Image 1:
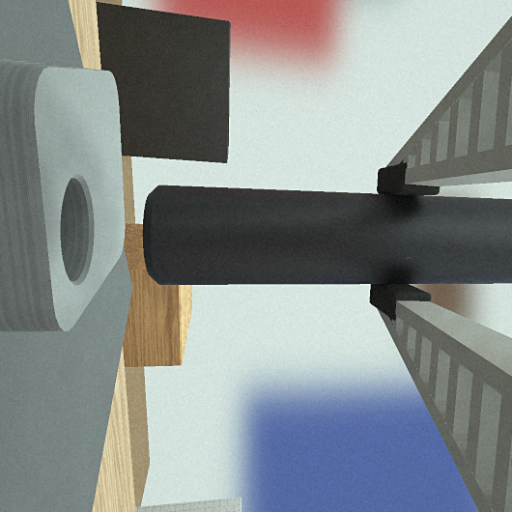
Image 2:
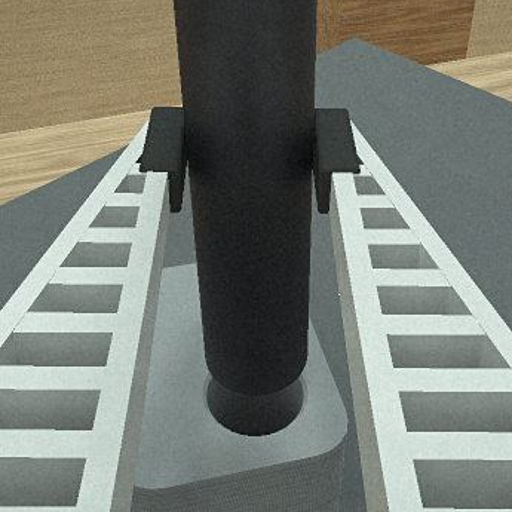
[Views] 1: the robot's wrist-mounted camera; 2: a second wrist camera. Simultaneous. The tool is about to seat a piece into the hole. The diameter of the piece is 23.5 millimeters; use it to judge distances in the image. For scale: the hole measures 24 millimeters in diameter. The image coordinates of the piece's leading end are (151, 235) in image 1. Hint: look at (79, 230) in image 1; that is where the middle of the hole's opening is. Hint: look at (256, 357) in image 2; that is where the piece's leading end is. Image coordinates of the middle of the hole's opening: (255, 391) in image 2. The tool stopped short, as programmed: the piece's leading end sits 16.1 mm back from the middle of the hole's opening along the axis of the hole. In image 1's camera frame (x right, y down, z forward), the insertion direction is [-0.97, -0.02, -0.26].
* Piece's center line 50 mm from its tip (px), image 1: (359, 238)
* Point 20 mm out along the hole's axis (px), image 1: (170, 233)
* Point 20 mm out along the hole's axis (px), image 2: (255, 335)
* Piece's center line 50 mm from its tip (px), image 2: (251, 187)
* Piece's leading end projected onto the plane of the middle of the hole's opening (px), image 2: (256, 402)
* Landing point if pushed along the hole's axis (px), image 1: (74, 232)

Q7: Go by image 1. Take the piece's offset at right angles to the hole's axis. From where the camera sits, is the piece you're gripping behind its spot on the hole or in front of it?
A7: In front

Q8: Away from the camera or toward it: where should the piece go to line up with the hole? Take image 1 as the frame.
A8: Away from it

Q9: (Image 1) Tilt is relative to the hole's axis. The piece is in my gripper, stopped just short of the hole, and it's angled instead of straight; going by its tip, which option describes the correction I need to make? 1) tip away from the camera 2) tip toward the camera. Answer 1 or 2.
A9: 2

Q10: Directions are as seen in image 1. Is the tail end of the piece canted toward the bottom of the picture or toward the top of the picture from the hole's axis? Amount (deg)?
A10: Up, 1 deg
